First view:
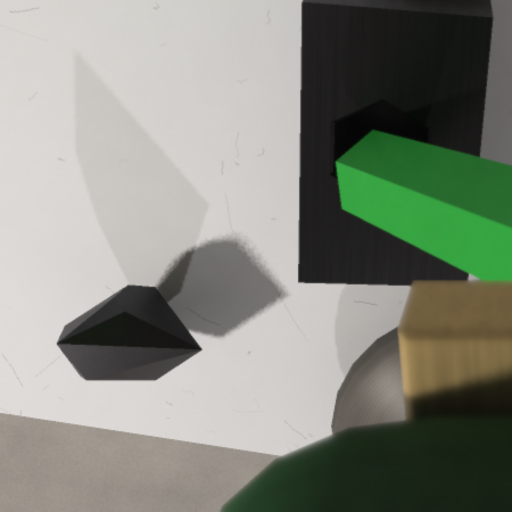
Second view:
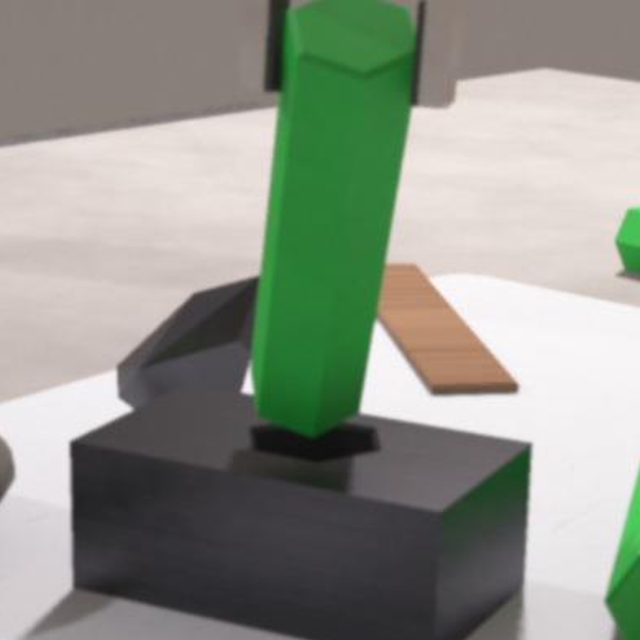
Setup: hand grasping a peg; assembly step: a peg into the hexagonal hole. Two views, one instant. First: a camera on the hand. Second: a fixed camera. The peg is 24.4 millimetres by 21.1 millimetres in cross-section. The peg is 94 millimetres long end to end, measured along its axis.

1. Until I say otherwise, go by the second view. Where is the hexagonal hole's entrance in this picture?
(314, 438)

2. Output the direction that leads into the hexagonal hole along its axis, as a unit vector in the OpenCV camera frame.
[-0.03, 0.94, 0.34]

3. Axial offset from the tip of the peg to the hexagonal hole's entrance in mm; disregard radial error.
9.0 mm

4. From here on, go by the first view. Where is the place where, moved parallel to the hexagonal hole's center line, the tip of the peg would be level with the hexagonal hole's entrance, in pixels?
(380, 160)

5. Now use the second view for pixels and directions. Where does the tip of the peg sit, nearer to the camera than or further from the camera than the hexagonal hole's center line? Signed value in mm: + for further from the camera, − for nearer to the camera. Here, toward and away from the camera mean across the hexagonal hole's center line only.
1.2

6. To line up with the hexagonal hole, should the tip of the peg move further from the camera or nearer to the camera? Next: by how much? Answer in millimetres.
1.2 mm nearer

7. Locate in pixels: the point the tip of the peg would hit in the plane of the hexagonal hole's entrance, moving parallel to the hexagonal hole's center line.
(303, 436)

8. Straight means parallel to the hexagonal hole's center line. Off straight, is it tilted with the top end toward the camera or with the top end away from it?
Top toward

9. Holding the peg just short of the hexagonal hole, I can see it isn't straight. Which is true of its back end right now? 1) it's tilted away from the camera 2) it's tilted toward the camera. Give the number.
2

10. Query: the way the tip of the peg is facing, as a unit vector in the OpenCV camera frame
[-0.11, 0.62, 0.78]

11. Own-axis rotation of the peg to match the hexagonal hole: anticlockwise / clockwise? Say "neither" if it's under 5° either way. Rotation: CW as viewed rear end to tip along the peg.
clockwise

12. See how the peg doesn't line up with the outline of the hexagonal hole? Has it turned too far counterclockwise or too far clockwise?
counterclockwise

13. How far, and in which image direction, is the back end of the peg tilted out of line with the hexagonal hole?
5° to the right

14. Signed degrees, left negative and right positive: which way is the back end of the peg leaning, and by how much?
+5°

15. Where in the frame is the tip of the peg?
(304, 394)

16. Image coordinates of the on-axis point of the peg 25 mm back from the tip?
(315, 310)

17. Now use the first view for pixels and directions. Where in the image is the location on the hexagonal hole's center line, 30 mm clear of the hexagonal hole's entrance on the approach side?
(369, 207)

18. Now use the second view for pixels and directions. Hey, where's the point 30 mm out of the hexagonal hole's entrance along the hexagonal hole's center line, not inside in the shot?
(317, 296)

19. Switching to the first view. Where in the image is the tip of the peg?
(377, 175)

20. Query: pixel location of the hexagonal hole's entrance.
(380, 151)

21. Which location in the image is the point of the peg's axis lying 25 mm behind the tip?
(417, 190)
